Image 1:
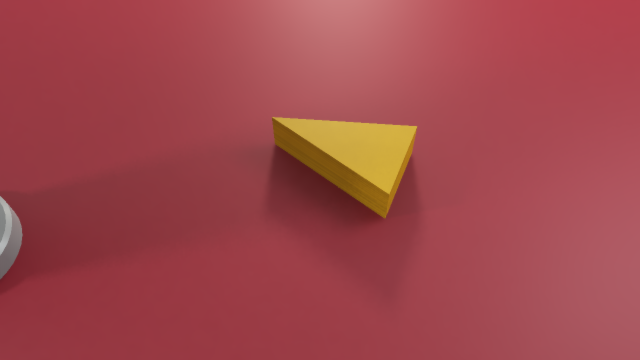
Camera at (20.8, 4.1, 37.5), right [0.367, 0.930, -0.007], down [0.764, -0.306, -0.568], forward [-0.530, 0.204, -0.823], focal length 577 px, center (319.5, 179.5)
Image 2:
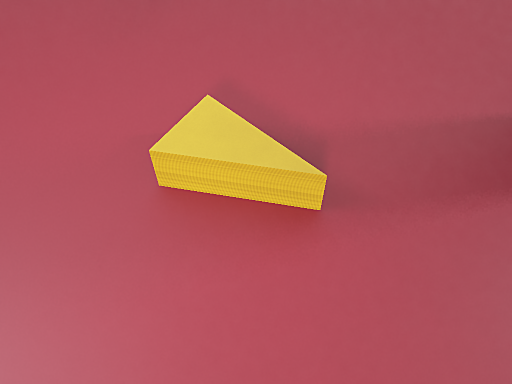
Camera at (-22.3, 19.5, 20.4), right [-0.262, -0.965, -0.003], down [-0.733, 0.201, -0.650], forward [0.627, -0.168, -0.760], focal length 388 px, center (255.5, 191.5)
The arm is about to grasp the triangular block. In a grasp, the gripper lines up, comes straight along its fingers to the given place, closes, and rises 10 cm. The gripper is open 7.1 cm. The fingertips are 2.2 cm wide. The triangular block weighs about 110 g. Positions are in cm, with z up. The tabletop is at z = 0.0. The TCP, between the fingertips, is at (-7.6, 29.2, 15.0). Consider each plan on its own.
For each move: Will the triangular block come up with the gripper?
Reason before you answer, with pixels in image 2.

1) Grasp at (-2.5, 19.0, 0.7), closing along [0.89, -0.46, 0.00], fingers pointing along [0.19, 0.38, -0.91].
Open fingertips: (173, 204) and (205, 133)
Their height above the table: 0.7 cm
Way in: a finger hits the triangular block at (226, 108).
Answer: No.

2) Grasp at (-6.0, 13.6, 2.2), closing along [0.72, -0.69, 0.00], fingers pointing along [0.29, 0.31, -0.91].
Open fingertips: (251, 208) and (301, 137)
Their height above the table: 2.2 cm
Way in: clear.
The fingers overlap it by 1.8 cm from their tips.
Width at the pads: 2.4 cm
Once gripped, the pads press on it about 15° from head-on.
Weight: about 110 g
Center of mass: (226, 155)
The pads can hold that.
Answer: Yes.

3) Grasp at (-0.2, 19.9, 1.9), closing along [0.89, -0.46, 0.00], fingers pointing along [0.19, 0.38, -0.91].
Open fingertips: (150, 169) and (185, 104)
Their height above the table: 1.9 cm
Way in: clear.
The fingers overlap it by 2.2 cm from their tips.
They meet a corner or a slope.
That's too steep for friction to hold.
Answer: No.
